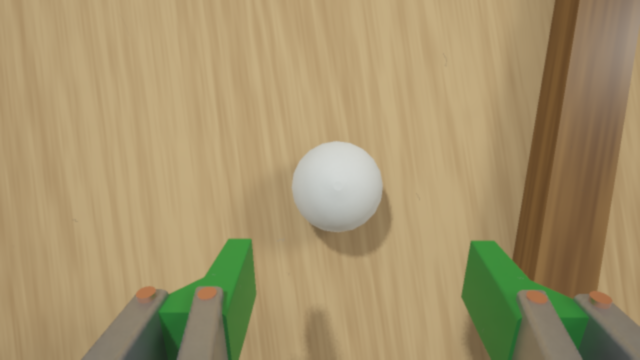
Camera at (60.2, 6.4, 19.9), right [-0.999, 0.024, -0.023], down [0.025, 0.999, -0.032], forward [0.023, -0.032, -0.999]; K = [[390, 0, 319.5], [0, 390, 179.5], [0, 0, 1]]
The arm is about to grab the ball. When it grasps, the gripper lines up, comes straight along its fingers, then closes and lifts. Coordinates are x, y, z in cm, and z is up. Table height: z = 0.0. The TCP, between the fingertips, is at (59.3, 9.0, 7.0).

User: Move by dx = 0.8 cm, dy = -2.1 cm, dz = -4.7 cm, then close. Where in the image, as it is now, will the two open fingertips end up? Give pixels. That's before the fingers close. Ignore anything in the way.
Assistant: (257, 201) and (410, 201)

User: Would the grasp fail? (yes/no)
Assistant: no

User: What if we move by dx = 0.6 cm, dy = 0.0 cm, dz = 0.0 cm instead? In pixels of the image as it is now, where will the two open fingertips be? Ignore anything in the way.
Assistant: (237, 268) and (448, 270)

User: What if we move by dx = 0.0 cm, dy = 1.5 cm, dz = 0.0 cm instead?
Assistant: (255, 314) and (467, 316)

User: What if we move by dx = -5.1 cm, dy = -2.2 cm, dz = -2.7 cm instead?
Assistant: (393, 197) and (570, 198)

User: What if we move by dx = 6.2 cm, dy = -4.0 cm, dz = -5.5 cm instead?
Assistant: (144, 163) and (289, 163)

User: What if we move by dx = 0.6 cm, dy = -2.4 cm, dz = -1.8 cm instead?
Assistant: (245, 194) and (429, 195)

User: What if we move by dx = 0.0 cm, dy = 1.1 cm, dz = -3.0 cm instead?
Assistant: (269, 281) and (440, 282)

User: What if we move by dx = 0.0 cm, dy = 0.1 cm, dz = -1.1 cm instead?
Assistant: (260, 263) and (455, 265)
